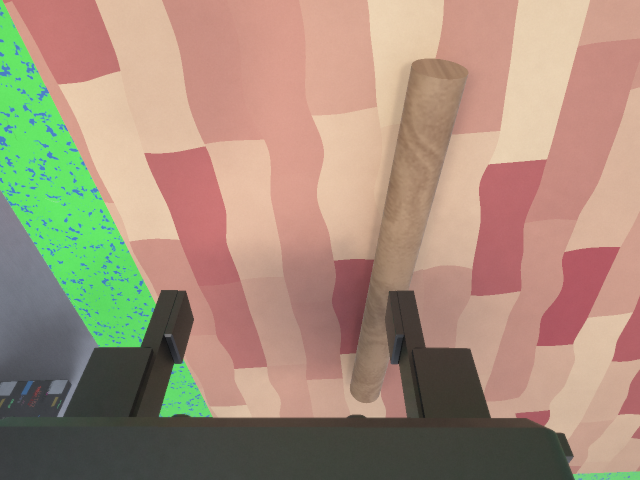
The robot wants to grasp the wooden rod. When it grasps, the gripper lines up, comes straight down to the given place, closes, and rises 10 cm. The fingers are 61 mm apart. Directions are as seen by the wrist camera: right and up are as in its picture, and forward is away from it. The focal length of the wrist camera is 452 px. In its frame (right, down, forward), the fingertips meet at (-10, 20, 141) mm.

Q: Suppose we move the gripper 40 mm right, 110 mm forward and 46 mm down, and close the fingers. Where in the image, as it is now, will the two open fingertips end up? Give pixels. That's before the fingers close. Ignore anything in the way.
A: (319, 358) and (429, 358)

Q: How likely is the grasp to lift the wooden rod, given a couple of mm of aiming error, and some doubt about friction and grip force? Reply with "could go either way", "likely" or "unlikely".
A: likely
